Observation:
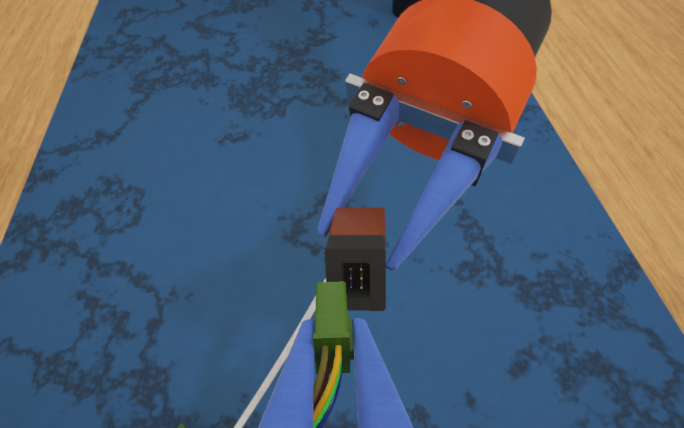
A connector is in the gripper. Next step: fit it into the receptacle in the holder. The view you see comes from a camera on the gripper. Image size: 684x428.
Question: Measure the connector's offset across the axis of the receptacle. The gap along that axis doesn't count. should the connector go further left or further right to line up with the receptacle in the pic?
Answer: further right

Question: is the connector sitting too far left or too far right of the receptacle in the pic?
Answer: too far left

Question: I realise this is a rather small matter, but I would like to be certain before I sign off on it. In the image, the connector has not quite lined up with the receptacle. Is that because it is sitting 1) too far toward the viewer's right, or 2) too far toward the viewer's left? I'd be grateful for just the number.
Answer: 2

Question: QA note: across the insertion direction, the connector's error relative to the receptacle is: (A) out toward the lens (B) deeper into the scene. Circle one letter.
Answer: B

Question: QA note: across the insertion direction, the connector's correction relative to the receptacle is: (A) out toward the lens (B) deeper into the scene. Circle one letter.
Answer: A

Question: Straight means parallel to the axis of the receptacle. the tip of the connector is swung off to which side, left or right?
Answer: left

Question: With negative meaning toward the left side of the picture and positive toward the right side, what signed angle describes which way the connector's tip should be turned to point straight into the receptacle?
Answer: +7°

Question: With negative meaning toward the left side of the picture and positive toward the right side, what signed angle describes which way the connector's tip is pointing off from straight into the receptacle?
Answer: -7°

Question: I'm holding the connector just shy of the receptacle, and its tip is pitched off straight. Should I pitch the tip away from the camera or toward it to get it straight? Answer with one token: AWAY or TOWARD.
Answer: AWAY
